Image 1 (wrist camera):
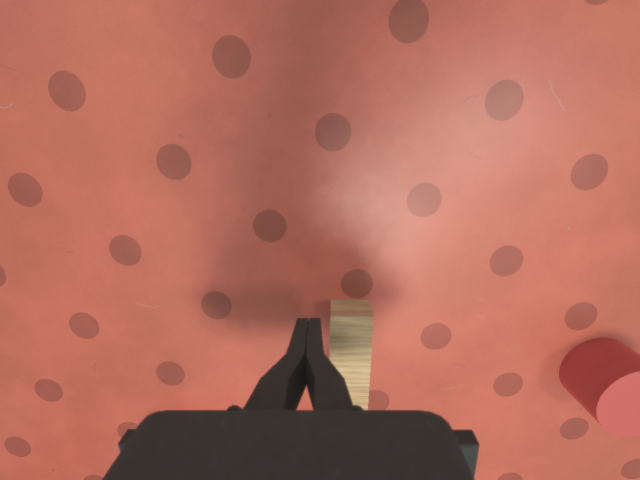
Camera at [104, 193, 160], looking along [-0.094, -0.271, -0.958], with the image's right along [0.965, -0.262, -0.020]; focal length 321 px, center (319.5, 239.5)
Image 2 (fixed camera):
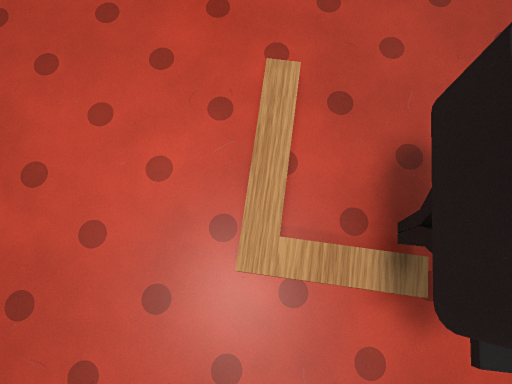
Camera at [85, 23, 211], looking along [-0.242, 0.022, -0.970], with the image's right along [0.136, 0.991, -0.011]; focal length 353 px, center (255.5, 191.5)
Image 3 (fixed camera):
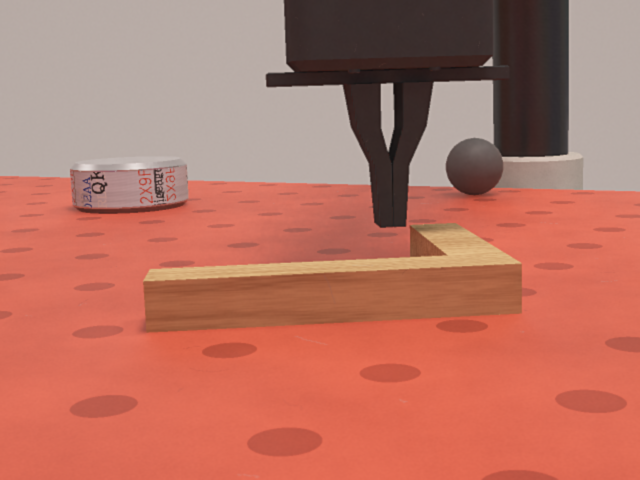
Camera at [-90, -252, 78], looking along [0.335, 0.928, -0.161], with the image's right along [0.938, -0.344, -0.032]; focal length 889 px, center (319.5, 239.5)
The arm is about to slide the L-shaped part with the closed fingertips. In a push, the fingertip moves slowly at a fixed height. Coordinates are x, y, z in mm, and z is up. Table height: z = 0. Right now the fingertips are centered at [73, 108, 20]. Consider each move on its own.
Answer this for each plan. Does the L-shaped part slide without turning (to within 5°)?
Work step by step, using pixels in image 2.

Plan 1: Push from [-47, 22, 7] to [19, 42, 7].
Center of mass: [298, 201]
Path: [231, 73] to [276, 164]
Looking along the push, its line passes 1 mm right of the center of mass.
The fingertip meets that side 57° from head-on, so it slides along it, and the force ends up left of the center of mass.
That turns it clockwise.
Answer: No.

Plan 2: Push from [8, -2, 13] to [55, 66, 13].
Center of mass: [298, 201]
Path: [201, 154] to [327, 215]
Looking along the push, its line passes 1 mm right of the center of mass.
That leaves almost no lever to turn it.
Answer: Yes.

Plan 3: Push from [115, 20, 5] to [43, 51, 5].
Center of mass: [298, 201]
Path: [262, 336] to [298, 202]
The line of the push goes through the center of mass.
That leaves almost no lever to turn it.
Answer: Yes.

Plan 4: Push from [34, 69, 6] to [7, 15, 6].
Center of mass: [298, 201]
Path: [324, 182] to [229, 152]
Looking along the push, its line passes 17 mm right of the center of mass.
Pushing on the right turns it counterclockwise.
Answer: No.

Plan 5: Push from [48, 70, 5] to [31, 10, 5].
Center of mass: [298, 201]
Path: [330, 205] to [227, 191]
Looking along the push, its line passes 1 mm right of the center of mass.
That leaves almost no lever to turn it.
Answer: Yes.
